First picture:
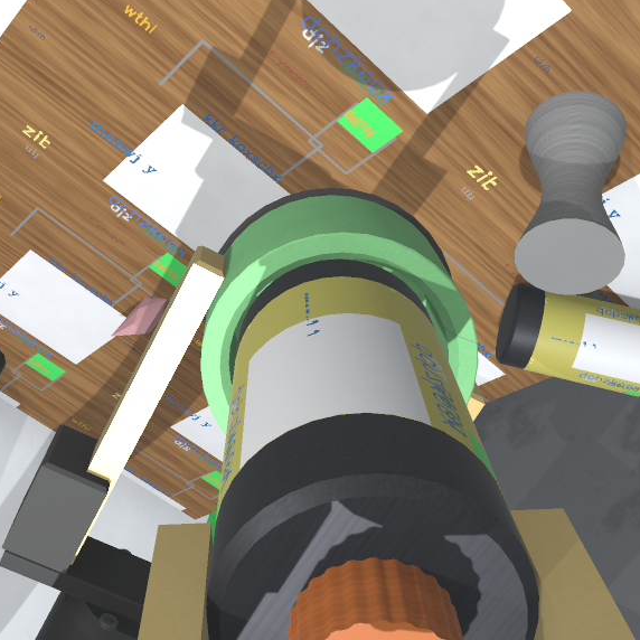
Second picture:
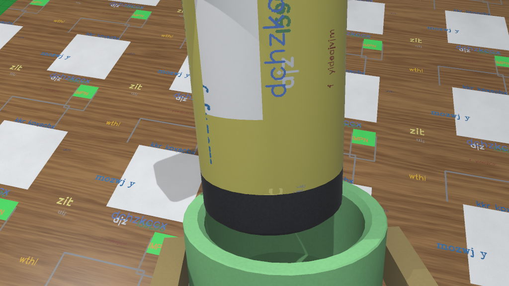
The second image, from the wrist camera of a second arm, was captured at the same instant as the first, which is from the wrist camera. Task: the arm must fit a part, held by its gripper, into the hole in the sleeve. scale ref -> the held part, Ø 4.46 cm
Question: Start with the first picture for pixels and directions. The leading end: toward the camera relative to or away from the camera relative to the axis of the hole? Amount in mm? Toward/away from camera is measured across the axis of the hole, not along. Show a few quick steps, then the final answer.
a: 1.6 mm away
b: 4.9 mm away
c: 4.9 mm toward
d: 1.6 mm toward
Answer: The first picture: leading end at (335, 350), hole at (339, 366)
The second picture: leading end at (272, 200), hole at (283, 210)
Let g be the gap along the axis, d the offset away from the first picture's camera, and s the offset to the right in the first picture
s ≈ -0.1 mm
In the first picture it looks -3.8 mm out along the axis: 0.42 g + 0.91 d = -3.8
In the second picture it looks 3.1 mm out along the axis: 0.87 g - 0.35 d + 0.34 s = 3.1
Solving: g = 1.6 mm, d = -4.9 mm
So: c
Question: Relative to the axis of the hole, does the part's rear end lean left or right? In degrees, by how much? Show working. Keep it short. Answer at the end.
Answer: Leading end at (335, 350)
50 mm back along its center line: (350, 462)
If it were straight, that would be at (357, 463)
The difference has a component of 6.8 px left
At about 5.71 px/mm, that's 6.8 / 5.71 = 1.2 mm
Its rear end leans asin(1.2 / 50) = 1° that way, so its leading end points right
So: left, 1 deg
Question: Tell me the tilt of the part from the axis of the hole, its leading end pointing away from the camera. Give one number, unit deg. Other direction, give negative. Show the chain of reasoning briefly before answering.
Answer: If it were straight, the part would be seen about 24° from end-on
It's seen about 24° from end-on
Its rear end leans 24 - 24 = 0°
So: 0
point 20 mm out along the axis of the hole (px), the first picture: (347, 406)
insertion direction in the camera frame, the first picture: [0.00, -0.36, 0.93]
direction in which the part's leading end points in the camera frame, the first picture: [0.02, -0.36, 0.93]
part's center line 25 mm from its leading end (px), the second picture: (269, 128)
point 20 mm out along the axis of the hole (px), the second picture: (283, 152)
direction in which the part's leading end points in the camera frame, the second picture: [0.05, 0.94, 0.35]
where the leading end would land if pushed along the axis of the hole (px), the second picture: (272, 205)
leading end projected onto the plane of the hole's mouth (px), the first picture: (335, 347)
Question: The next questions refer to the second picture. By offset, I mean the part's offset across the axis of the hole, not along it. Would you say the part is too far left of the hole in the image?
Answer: Yes
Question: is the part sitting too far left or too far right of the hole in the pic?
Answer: too far left
